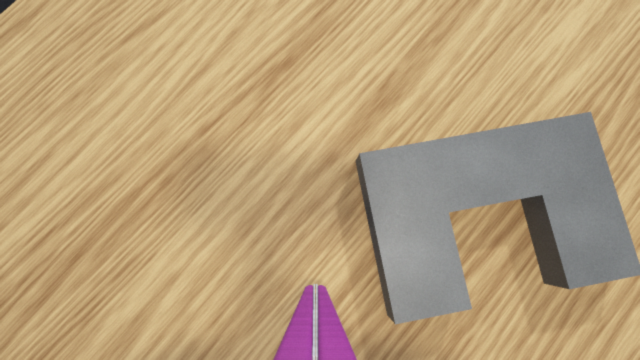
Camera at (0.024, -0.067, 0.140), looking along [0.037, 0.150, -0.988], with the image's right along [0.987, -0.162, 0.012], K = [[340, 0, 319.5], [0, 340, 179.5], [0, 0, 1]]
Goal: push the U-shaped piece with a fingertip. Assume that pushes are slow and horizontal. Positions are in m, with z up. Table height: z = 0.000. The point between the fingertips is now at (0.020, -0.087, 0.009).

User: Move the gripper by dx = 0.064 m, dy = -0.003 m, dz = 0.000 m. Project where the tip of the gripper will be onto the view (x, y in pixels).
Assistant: (483, 268)

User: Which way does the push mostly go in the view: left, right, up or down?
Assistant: right

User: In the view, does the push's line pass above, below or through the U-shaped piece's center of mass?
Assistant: Below it

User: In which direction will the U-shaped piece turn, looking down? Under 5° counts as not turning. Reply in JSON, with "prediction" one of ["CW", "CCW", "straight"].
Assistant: {"prediction": "CCW"}
